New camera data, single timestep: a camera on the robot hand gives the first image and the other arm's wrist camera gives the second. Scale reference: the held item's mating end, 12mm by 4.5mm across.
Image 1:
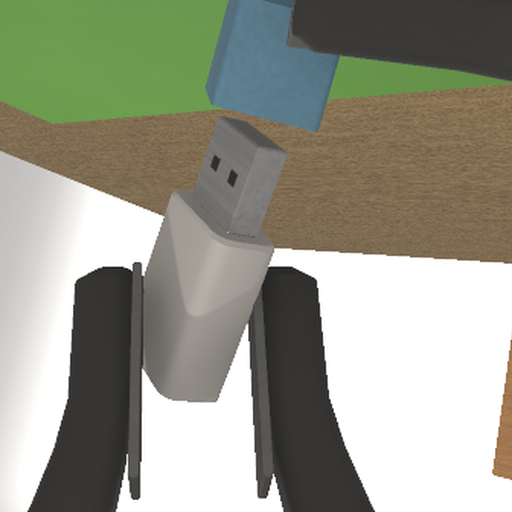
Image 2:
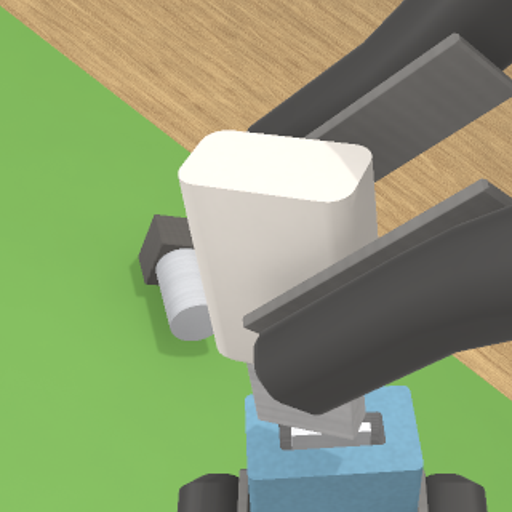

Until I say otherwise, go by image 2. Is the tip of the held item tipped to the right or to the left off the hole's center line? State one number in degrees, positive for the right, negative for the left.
5
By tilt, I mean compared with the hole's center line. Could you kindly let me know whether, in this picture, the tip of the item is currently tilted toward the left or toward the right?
The tip is tilted toward the right.
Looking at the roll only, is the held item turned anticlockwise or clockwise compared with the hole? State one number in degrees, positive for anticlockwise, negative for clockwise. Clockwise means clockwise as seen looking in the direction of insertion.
-24
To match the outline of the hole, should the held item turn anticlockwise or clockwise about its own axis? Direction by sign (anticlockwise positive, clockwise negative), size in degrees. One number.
24
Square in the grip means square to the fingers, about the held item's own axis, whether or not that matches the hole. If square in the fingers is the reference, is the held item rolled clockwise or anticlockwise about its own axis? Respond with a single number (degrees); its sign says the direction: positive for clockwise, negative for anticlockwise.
23
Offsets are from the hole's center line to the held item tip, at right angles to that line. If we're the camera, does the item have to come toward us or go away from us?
away from us
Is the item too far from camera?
No
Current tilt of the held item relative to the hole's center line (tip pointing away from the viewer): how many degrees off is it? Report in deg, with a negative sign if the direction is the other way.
-3
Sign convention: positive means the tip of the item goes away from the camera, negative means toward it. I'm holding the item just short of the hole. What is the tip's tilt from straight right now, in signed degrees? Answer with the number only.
-3
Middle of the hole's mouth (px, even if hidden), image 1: (257, 108)
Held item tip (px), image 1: (252, 133)
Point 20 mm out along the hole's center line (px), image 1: (216, 256)
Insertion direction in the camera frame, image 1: [0.25, -0.96, -0.15]
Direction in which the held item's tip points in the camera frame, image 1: [0.31, -0.92, -0.24]
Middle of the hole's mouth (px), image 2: (331, 430)
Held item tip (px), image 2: (311, 417)
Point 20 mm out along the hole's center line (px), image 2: (333, 312)
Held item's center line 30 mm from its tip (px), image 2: (280, 207)
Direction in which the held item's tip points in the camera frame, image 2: [0.10, 0.72, 0.69]
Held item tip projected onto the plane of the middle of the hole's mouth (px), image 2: (311, 435)
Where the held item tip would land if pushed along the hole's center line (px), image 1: (260, 107)
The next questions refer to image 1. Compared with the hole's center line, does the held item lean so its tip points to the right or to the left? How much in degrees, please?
Right, 4°
